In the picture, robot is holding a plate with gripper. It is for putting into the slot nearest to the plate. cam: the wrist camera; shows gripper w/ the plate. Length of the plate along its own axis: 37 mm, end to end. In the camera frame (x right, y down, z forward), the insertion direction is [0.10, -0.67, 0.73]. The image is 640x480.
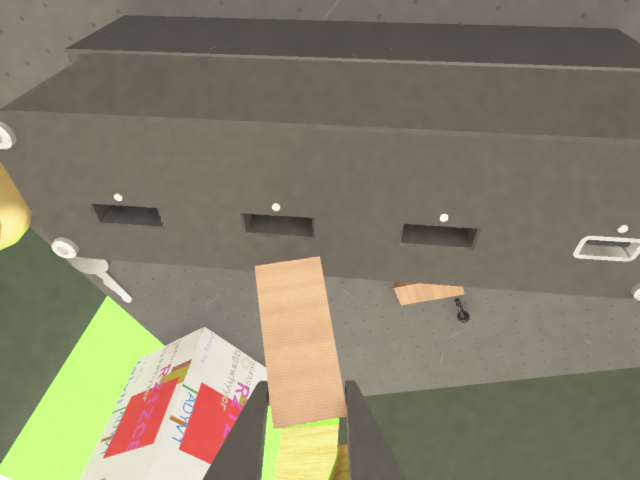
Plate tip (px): (287, 263)
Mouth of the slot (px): (278, 226)
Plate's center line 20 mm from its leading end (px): (299, 344)
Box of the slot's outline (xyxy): [242, 214, 312, 238]
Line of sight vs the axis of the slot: 42 degrees
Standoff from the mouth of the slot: 9.7 mm
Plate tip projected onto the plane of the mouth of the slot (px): (293, 237)
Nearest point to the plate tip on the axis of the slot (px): (271, 252)
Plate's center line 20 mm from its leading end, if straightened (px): (273, 329)

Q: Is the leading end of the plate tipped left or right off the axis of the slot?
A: Left

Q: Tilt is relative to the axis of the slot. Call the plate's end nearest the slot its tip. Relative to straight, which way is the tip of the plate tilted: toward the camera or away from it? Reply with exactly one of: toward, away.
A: toward

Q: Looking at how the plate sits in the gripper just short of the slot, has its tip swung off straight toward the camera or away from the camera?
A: Its tip has swung 23° toward the camera.

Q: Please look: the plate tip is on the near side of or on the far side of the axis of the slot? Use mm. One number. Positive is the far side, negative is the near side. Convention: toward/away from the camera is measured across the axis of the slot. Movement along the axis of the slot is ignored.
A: 2.4
